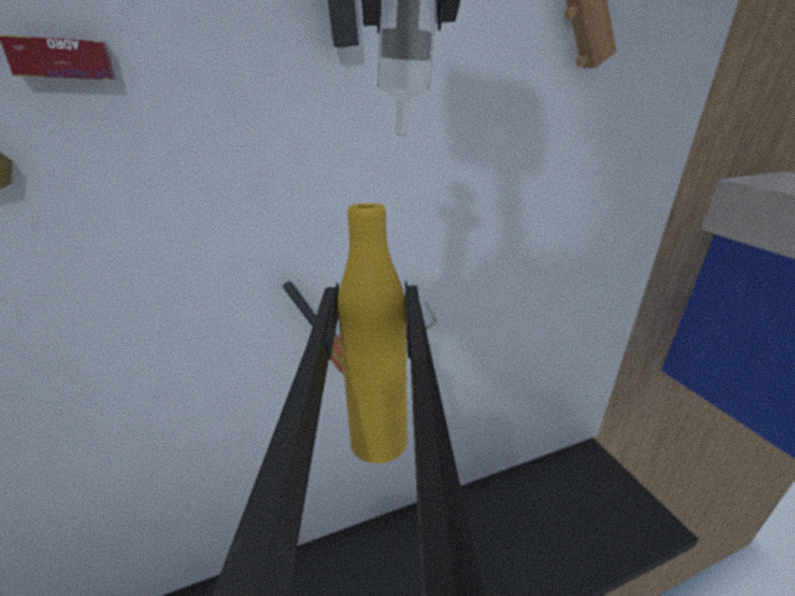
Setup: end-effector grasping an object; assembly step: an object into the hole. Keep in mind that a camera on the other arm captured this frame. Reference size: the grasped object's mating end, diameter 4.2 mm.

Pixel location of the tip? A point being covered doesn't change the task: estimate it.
(400, 135)

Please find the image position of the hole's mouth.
(366, 206)

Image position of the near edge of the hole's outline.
(366, 208)

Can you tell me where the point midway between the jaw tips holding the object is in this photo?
(407, 16)

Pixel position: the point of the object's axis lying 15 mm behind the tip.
(404, 75)

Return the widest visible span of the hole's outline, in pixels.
18 px

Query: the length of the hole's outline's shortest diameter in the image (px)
4 px

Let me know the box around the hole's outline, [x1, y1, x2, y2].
[357, 204, 375, 208]

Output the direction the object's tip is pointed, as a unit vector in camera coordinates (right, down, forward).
[-0.06, 0.89, 0.46]

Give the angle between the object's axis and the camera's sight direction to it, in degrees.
85 deg

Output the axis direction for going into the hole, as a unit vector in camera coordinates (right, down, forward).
[0.02, 0.91, 0.42]

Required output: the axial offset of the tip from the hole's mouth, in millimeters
20.3 mm

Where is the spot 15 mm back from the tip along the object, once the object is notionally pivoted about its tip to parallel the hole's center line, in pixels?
(399, 75)

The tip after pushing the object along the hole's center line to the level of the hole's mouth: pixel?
(402, 205)
